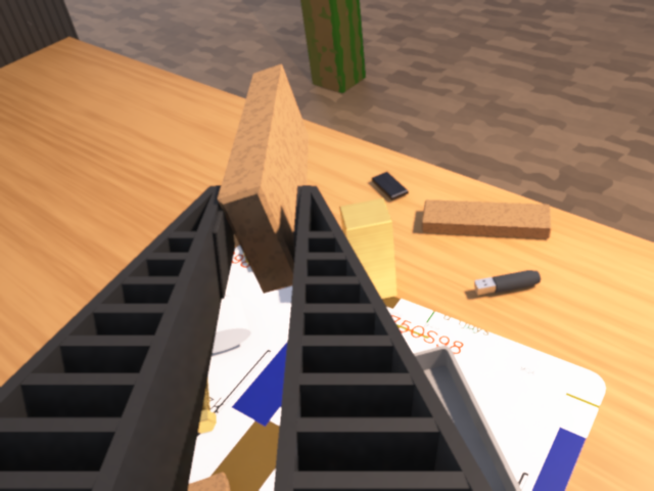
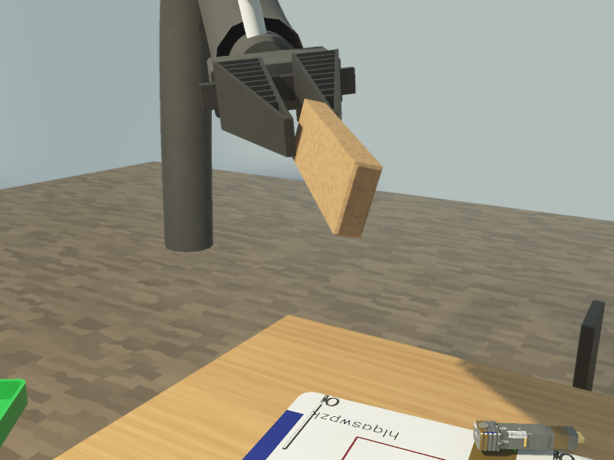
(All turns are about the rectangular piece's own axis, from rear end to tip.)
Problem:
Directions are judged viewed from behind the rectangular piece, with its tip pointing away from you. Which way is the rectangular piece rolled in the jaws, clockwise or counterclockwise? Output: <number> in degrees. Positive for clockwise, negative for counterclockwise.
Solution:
-19
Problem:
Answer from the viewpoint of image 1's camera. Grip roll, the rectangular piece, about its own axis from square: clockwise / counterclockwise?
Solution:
counterclockwise
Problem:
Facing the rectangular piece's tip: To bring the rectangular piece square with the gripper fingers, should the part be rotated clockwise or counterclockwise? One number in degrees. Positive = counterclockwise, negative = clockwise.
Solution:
19
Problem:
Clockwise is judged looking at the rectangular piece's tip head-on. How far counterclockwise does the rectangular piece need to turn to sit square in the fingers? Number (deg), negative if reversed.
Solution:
19
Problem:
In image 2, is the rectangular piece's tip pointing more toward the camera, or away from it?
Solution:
toward
